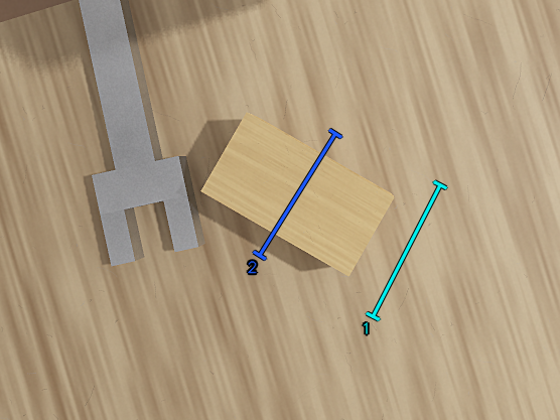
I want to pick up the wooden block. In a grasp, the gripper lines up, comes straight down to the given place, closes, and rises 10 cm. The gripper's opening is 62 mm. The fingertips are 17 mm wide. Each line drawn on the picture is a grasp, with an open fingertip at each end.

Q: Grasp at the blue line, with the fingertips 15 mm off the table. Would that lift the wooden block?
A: Yes.
